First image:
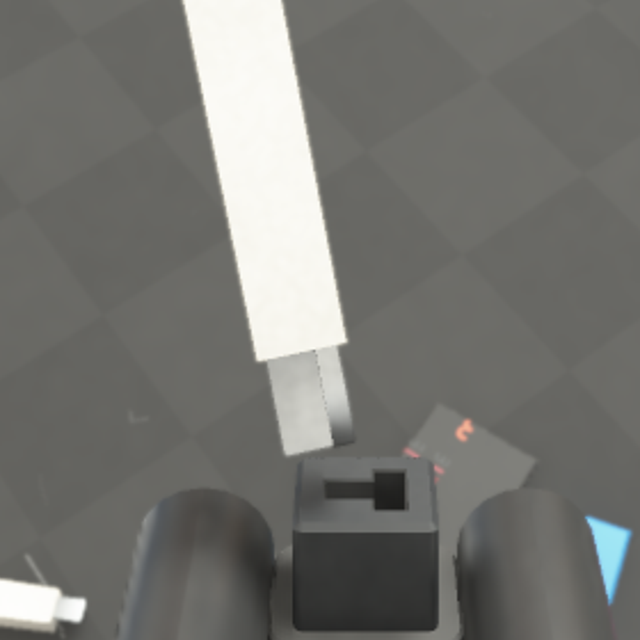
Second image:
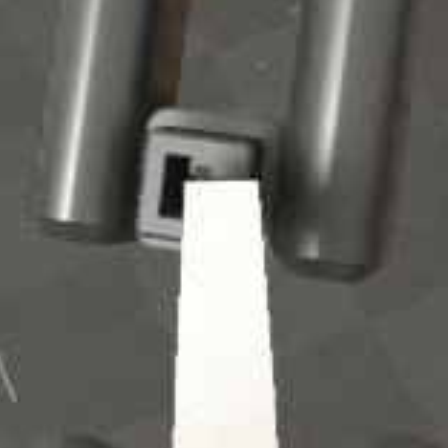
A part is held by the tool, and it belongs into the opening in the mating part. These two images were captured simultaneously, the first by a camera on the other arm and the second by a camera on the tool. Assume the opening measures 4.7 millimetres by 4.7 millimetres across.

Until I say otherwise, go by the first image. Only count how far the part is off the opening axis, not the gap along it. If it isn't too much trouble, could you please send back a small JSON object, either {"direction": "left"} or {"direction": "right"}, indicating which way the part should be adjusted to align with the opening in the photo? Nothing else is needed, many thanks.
{"direction": "right"}

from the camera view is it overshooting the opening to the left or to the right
to the left

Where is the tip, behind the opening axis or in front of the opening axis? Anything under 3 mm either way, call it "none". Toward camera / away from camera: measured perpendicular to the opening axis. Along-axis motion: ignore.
none

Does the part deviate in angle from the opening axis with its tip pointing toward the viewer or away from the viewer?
toward

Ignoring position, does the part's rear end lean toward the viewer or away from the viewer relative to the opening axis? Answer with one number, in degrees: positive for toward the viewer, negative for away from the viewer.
-21

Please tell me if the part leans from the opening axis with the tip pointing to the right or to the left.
right

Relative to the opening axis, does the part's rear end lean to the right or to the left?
left
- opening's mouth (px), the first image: (365, 488)
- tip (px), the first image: (319, 447)
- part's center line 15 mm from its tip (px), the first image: (269, 196)
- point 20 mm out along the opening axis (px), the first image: (365, 168)
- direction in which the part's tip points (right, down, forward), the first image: [0.20, 0.97, -0.15]
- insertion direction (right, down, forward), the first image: [0.00, 0.98, 0.21]
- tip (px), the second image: (221, 189)
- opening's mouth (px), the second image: (192, 189)
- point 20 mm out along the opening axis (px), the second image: (141, 206)
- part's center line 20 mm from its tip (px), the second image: (223, 318)
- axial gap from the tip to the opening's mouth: 3.0 mm
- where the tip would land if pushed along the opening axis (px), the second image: (228, 186)
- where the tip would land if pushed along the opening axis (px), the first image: (319, 493)

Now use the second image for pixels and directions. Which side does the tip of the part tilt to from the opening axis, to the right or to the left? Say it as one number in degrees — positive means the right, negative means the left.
-9

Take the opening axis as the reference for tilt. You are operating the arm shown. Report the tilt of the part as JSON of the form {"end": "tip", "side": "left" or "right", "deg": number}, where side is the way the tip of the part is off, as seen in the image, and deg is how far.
{"end": "tip", "side": "left", "deg": 9}
